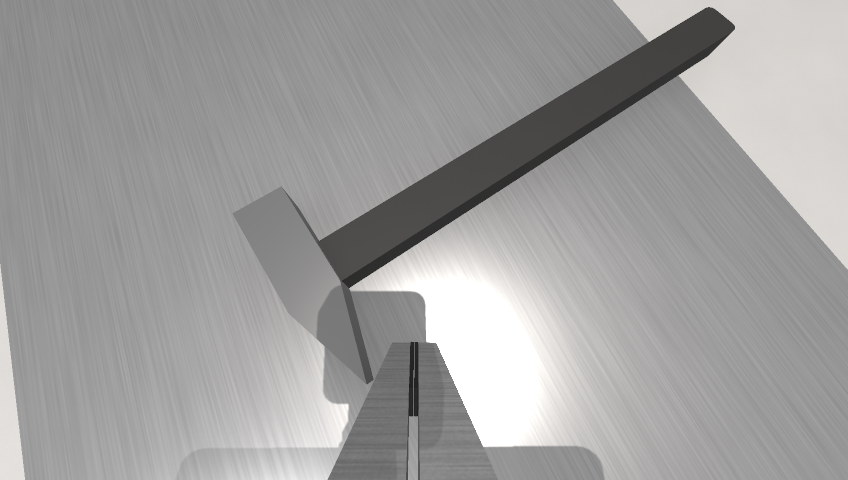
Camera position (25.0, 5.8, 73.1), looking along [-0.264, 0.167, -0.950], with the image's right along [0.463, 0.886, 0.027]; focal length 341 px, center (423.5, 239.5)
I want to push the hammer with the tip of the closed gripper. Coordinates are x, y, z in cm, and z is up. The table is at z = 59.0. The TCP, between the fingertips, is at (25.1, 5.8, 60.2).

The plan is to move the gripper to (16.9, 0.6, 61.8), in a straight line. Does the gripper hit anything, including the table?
Yes

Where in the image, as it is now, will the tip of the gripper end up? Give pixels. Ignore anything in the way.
(174, 206)

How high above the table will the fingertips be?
2.8 cm

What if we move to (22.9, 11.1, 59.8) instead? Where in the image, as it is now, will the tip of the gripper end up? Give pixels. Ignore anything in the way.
(503, 240)

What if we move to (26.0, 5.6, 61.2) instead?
(420, 381)

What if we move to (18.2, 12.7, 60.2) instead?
(481, 132)
